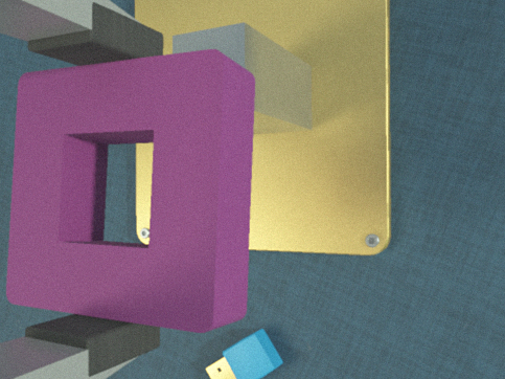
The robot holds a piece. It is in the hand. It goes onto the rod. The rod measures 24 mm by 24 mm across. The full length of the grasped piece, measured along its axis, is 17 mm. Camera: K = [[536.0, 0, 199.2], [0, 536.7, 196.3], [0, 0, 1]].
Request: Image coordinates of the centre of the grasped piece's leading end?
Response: [146, 193]
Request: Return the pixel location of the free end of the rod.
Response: [207, 70]
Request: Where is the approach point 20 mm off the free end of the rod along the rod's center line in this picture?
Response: [170, 54]
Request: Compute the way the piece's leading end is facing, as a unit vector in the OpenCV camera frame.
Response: [0.47, 0.06, 0.88]
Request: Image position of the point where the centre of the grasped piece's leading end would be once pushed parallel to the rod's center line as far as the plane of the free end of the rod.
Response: [194, 193]
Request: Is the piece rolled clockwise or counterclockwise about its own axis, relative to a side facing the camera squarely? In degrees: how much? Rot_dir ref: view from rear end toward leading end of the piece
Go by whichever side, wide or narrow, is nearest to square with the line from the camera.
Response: Counterclockwise, 4.8 degrees
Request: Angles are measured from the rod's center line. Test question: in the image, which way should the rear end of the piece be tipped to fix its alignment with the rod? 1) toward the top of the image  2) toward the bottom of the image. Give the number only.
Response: 2
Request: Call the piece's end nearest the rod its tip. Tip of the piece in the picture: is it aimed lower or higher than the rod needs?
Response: lower
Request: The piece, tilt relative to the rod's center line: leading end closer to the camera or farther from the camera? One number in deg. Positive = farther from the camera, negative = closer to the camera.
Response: 0.9
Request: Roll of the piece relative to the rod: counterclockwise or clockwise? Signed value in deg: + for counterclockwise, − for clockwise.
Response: -1.3
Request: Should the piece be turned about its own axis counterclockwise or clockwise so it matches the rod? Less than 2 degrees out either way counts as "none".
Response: none
